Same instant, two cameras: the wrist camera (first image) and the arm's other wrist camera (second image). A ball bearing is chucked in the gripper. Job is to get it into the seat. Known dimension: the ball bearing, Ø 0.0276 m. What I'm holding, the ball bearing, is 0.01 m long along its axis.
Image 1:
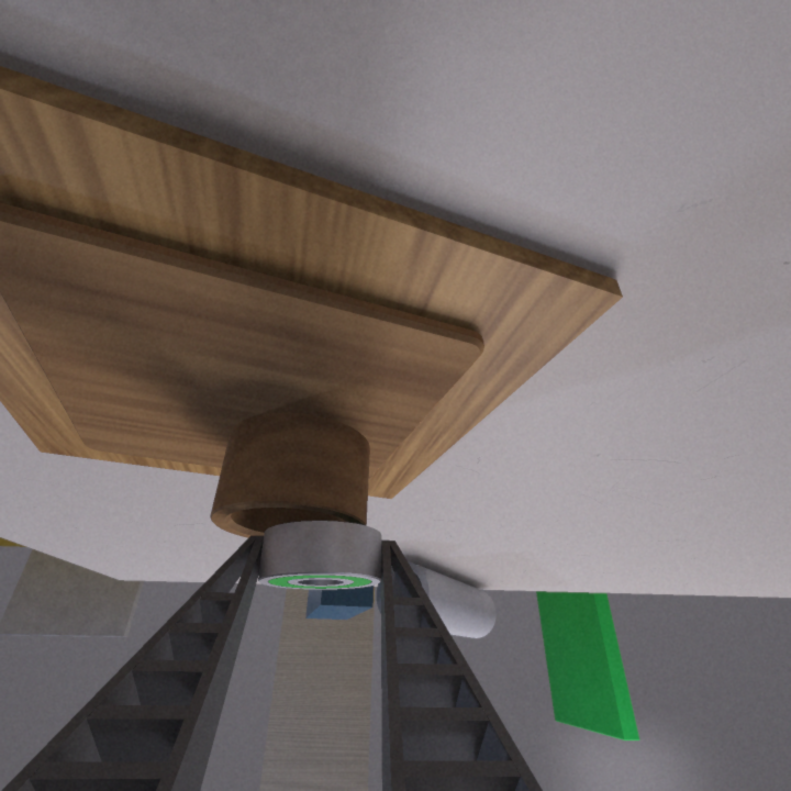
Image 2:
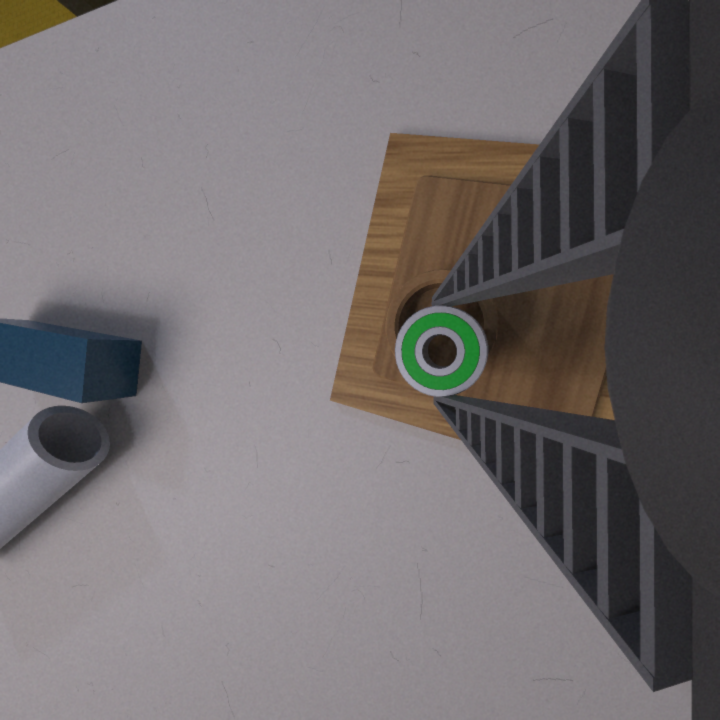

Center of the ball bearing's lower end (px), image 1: (323, 535)
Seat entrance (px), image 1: (290, 526)
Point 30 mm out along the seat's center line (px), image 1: (269, 672)
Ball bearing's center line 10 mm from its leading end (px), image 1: (320, 580)
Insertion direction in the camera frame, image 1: [0.01, -0.85, 0.53]
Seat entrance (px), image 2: (439, 325)
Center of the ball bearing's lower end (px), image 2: (443, 350)
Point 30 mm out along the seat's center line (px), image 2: (426, 318)
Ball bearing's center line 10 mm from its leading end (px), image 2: (439, 351)
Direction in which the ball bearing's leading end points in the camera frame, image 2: [0.33, -0.06, 0.94]
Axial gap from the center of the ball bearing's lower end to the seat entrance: 2.1 mm
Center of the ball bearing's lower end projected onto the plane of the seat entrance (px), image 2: (444, 350)
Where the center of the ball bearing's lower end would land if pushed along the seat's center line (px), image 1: (324, 526)
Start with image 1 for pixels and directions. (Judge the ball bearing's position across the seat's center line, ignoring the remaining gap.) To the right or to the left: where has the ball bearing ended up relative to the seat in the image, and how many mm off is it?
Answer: To the right, 8.2 mm
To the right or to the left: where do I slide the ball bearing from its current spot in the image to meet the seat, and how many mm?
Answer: To the left, 8.2 mm
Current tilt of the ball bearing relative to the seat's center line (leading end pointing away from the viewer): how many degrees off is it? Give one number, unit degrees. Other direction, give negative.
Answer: -1
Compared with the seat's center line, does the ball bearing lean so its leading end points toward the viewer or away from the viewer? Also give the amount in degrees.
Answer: 1° toward
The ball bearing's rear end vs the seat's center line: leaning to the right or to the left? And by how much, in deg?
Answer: 2° right
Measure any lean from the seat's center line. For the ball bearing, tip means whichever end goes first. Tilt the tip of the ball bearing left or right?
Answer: Right
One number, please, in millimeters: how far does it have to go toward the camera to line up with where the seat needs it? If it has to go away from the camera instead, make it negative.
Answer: -2.4 mm
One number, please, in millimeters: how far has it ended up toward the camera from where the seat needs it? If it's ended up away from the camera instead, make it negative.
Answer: +2.4 mm
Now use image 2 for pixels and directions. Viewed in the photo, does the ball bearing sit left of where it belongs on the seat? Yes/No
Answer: No
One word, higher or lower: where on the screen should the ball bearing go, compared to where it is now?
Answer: higher
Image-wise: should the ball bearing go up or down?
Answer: Up
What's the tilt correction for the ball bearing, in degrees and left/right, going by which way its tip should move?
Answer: 2° left
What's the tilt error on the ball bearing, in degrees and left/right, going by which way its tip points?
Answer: 2° right
